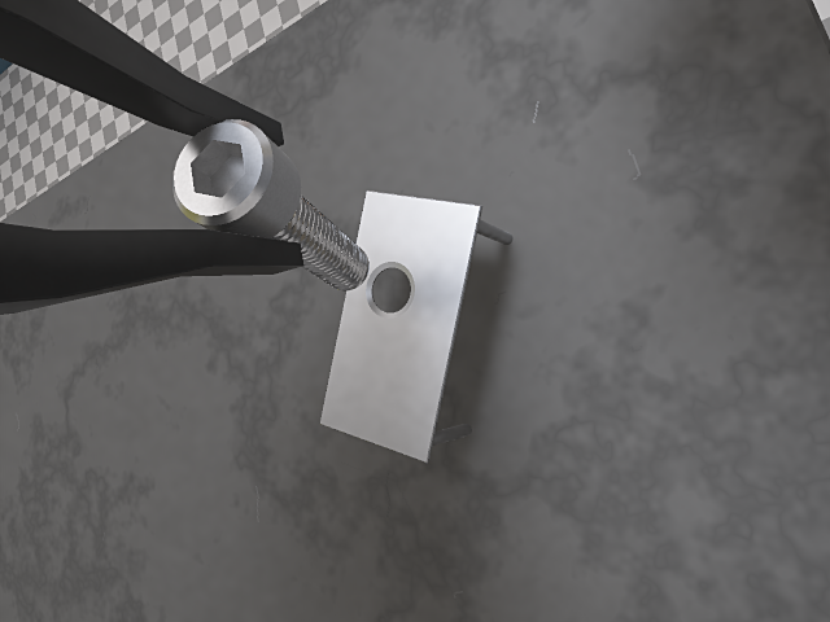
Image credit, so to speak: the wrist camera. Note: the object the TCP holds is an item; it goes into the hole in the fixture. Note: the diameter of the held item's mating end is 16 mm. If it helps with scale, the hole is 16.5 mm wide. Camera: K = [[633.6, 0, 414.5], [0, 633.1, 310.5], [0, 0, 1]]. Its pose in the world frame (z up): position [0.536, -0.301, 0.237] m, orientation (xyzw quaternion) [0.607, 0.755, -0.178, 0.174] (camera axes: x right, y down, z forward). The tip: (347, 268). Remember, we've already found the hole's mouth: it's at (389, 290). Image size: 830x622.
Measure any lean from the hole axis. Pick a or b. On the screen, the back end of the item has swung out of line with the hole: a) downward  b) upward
b
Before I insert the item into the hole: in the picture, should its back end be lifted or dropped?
Dropped
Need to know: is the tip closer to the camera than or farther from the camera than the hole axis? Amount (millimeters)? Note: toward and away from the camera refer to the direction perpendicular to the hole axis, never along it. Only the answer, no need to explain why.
2 mm farther
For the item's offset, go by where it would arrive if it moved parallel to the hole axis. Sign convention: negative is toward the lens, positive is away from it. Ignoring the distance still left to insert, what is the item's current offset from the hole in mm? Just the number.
2
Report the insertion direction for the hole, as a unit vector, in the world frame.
[0.00, 0.00, -1.00]
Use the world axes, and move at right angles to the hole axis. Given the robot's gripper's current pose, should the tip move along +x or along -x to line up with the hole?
+x
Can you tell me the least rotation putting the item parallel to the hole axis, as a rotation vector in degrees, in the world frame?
[10, 12, 0]
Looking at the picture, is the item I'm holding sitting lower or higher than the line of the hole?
higher
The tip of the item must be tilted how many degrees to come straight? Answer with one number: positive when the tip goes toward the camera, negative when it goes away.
+10°
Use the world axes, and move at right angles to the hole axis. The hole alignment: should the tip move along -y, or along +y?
+y
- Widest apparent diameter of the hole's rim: 46 px
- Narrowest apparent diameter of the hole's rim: 39 px
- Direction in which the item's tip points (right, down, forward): [0.27, 0.22, 0.94]
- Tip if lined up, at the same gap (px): (351, 283)
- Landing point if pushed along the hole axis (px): (386, 276)
